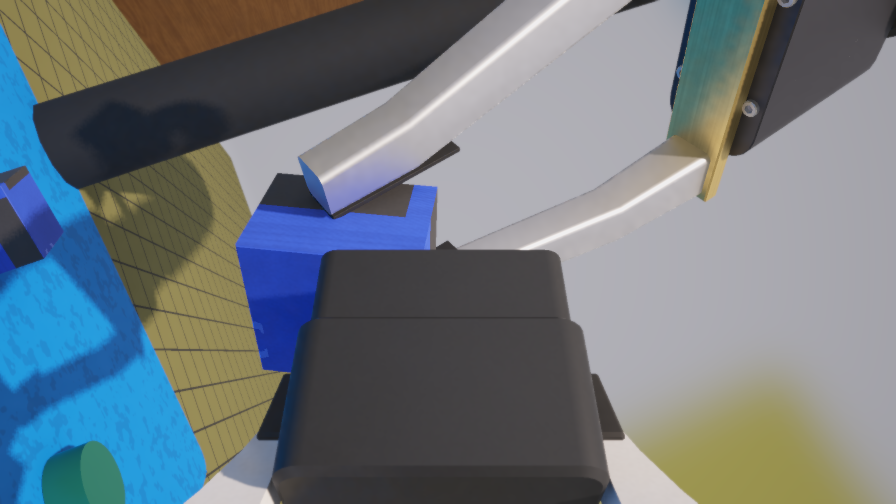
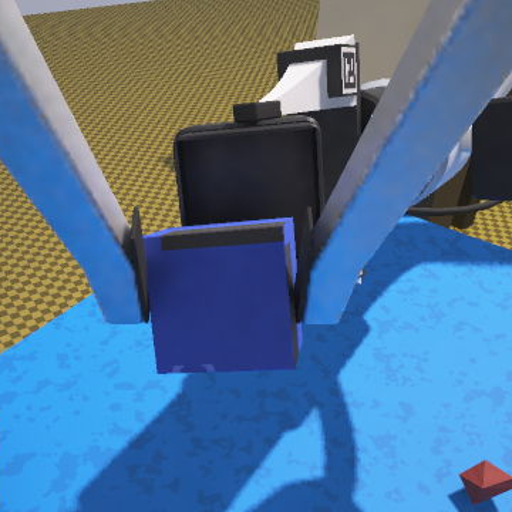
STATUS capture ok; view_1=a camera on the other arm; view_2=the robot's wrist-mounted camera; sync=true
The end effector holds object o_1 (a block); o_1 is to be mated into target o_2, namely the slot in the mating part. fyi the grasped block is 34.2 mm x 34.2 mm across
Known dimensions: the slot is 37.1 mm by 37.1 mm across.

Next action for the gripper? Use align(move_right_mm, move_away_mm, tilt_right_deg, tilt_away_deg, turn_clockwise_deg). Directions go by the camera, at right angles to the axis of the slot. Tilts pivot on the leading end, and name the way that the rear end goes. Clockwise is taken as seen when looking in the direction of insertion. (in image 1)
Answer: align(20.2, -8.0, -7, -7, 1)

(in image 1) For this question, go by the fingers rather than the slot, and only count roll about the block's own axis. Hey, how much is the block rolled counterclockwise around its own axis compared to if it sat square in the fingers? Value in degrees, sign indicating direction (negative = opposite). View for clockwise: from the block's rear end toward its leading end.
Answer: 5.7
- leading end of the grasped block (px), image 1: x=334, y=321
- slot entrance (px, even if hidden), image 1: x=440, y=321
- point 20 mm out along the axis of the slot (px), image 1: x=440, y=244
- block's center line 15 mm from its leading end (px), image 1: x=351, y=272
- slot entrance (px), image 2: x=251, y=204
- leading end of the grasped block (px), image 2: x=236, y=284
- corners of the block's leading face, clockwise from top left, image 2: x=170, y=227, x=293, y=217, x=302, y=341, x=183, y=346
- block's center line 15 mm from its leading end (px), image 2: x=225, y=294
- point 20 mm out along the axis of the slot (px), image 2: x=251, y=217
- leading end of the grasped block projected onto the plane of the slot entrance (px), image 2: x=236, y=279
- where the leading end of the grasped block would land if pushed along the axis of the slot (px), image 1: x=331, y=340
